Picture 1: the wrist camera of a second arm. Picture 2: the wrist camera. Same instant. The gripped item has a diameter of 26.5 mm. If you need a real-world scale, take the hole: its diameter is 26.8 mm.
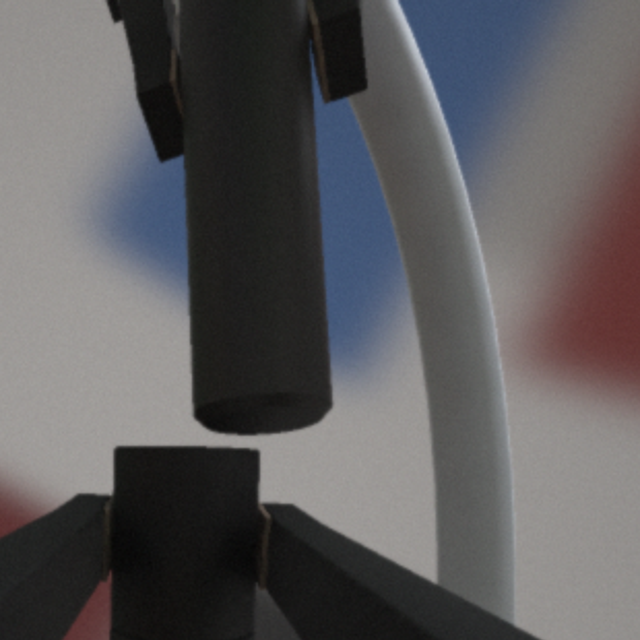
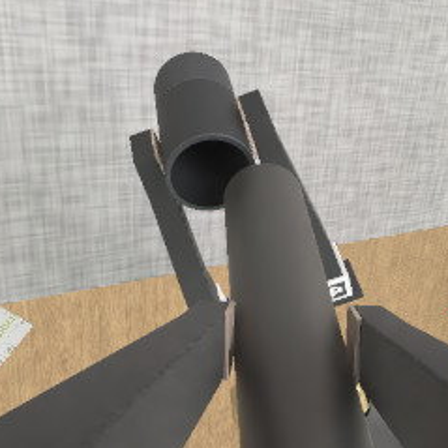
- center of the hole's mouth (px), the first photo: (186, 448)
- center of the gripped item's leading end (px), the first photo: (262, 422)
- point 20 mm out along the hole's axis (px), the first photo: (189, 353)
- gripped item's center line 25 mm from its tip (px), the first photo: (256, 298)
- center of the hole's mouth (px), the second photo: (210, 175)
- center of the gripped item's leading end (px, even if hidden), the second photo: (262, 196)
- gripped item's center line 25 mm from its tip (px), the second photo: (269, 236)
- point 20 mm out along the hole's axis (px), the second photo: (218, 212)
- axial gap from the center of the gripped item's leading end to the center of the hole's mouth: 5 mm
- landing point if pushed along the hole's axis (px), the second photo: (260, 187)
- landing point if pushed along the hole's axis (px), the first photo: (261, 448)
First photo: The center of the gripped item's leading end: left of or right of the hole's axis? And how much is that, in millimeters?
15 mm right
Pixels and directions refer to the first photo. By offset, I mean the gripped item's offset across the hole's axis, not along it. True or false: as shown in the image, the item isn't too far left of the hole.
True
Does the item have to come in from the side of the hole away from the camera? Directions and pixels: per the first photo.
No
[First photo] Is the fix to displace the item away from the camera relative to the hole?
Yes
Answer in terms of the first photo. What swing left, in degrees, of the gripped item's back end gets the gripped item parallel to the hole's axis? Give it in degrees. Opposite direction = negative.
-4
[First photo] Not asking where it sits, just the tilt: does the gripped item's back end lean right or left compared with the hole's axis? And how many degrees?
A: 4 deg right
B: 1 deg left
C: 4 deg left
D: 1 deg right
C
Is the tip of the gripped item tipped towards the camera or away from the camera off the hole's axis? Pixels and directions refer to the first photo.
towards
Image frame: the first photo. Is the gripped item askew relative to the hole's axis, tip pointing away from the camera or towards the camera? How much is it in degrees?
9 deg towards
